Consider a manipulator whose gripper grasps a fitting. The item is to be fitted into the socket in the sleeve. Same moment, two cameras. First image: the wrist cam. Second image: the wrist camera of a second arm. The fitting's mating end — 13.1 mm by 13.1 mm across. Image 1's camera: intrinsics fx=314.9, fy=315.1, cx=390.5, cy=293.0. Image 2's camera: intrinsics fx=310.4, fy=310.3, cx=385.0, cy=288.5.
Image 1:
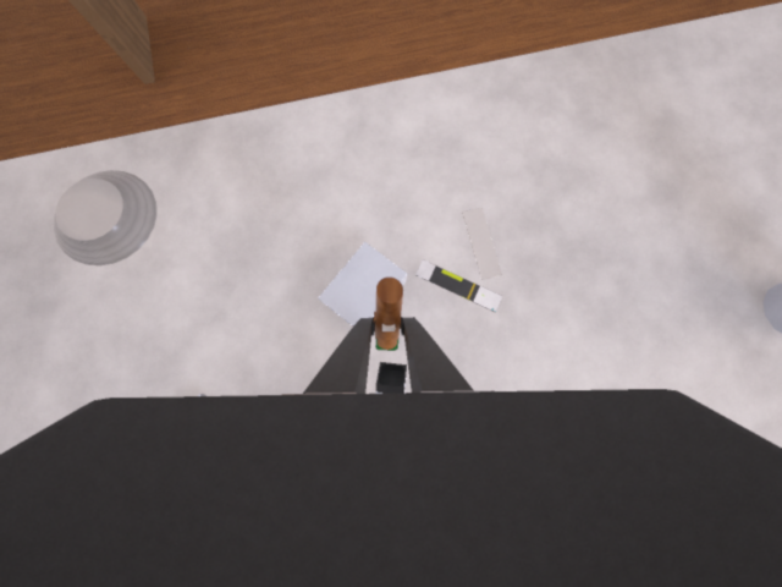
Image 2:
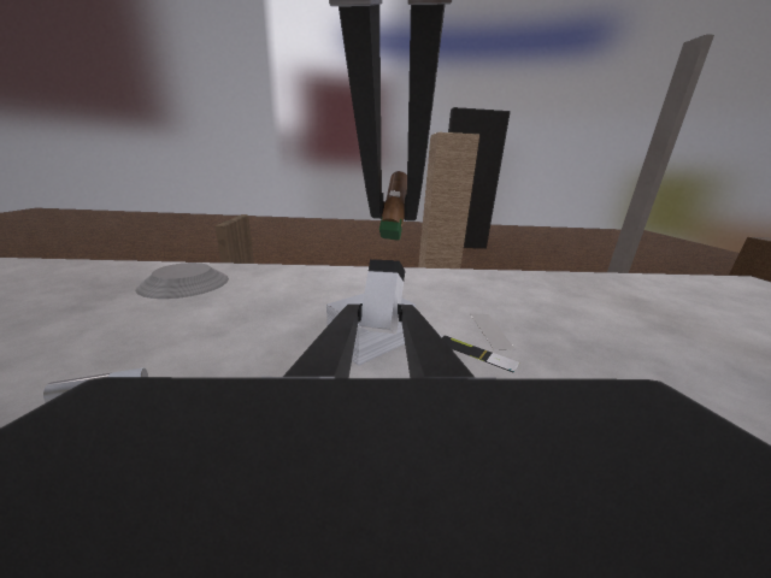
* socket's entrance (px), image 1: [391, 375]
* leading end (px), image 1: [386, 342]
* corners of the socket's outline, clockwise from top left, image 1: [381, 363], [404, 366], [402, 387], [377, 384]
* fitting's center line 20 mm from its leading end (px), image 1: [388, 318]
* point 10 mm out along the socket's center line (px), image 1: [391, 365]
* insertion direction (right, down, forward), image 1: [-0.01, 0.73, 0.68]
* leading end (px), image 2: [389, 235]
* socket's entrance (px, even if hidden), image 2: [388, 265]
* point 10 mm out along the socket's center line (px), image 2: [390, 249]
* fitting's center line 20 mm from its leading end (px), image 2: [395, 207]
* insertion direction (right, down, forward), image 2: [-0.14, 0.96, -0.25]
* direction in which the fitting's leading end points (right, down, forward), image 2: [-0.18, 0.94, -0.28]
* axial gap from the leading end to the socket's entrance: 23 mm
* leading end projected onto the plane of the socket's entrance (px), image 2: [384, 268]
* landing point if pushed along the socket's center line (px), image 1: [386, 364]
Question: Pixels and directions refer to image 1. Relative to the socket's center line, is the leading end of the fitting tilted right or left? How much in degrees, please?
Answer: 2° left
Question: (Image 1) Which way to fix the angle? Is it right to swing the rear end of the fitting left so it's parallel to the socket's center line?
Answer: yes
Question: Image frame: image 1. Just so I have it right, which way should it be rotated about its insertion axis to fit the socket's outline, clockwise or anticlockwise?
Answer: Clockwise
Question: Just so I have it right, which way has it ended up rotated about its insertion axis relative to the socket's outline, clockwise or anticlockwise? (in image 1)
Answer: Anticlockwise
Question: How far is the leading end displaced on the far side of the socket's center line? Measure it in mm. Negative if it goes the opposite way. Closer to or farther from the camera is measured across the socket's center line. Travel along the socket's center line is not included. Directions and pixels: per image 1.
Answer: 7
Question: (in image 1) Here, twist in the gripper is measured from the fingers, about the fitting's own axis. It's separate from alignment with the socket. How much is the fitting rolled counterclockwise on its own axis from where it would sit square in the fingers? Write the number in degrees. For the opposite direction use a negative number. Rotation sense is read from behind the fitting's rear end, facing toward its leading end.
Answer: 0
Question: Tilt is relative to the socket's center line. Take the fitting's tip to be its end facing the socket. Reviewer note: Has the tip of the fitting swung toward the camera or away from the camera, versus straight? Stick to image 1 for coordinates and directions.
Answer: The tip has swung 2° toward the camera.
